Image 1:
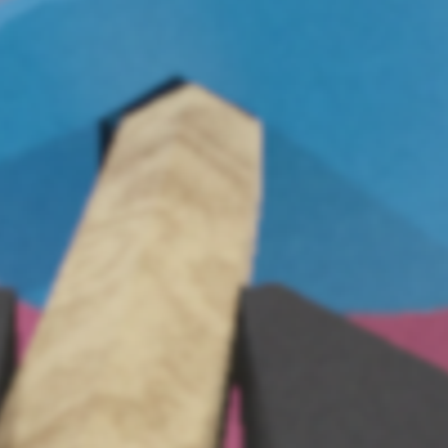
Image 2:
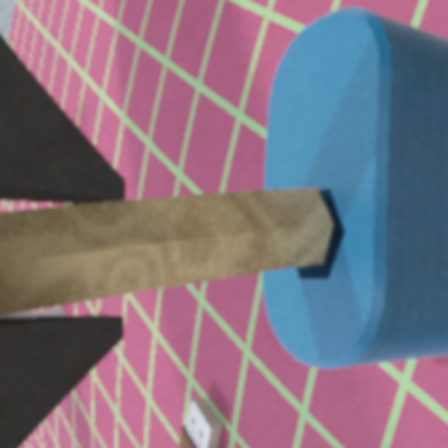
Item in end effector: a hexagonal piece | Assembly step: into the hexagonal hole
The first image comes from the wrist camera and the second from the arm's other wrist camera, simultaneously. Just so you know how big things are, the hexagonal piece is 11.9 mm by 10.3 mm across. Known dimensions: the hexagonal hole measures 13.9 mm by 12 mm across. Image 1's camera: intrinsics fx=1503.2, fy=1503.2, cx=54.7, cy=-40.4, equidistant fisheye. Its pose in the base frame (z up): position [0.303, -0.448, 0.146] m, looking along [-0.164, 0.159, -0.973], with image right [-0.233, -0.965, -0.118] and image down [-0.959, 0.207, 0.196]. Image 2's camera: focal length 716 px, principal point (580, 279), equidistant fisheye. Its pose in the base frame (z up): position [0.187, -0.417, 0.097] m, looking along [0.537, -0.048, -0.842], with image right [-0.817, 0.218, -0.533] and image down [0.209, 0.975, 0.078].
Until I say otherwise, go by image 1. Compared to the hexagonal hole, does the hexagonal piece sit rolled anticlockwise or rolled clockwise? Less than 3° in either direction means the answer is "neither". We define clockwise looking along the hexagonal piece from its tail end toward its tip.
neither
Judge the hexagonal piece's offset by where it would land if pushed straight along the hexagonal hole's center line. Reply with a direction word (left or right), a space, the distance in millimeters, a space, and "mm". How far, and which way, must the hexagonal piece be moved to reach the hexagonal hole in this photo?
left 1.2 mm
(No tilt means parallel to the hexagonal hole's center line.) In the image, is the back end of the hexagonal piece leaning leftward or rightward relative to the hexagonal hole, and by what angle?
Leftward, 8°
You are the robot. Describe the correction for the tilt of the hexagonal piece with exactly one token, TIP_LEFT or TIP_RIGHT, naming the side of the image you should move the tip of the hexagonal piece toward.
TIP_LEFT
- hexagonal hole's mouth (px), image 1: (176, 162)
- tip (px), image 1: (192, 159)
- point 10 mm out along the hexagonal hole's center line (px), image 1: (182, 207)
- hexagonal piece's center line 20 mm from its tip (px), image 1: (165, 263)
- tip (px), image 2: (306, 226)
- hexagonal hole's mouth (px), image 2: (313, 234)
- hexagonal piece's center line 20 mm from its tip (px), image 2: (180, 240)
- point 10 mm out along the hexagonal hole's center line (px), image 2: (253, 231)
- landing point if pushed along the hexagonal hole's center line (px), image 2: (311, 226)
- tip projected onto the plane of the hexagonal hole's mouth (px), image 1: (191, 155)
